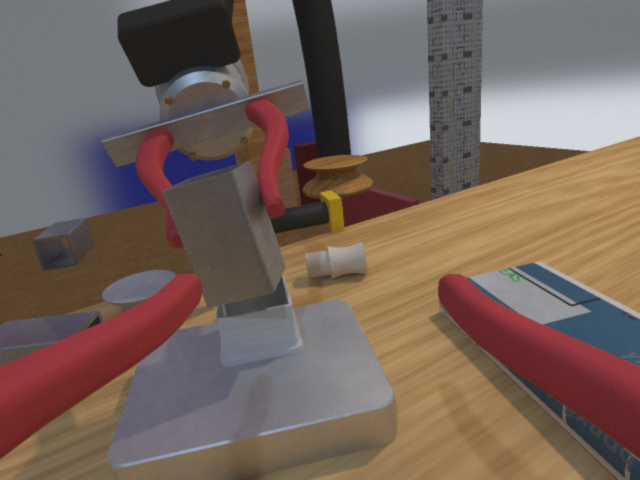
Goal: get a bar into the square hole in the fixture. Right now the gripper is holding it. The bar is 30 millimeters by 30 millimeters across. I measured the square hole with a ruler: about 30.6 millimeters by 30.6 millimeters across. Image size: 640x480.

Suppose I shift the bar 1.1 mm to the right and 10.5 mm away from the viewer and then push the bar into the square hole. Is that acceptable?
No. Swing the bar's tail end 8 degrees to the right and 6 degrees toward the viewer, pivoting on its leading end. Twist it 16 degrees anticlockwise, as seen from its tail end. Then make that move, and guide it straight in.
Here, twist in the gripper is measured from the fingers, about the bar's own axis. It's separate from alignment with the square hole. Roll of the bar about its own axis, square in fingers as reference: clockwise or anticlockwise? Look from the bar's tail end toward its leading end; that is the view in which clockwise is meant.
Clockwise
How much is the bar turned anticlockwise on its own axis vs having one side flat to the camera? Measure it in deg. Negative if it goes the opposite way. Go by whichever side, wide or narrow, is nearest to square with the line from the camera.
-22
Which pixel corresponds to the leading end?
(248, 285)
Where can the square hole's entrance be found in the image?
(252, 294)
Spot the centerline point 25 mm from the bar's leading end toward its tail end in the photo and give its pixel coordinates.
(229, 233)
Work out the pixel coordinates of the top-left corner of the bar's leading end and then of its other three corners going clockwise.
(227, 279), (286, 265), (273, 292), (205, 308)
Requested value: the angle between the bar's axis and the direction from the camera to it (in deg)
71
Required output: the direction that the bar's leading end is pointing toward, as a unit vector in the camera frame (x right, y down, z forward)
[0.28, 0.92, 0.28]
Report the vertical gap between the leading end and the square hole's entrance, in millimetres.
10.0
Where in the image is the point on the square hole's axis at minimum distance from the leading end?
(249, 275)
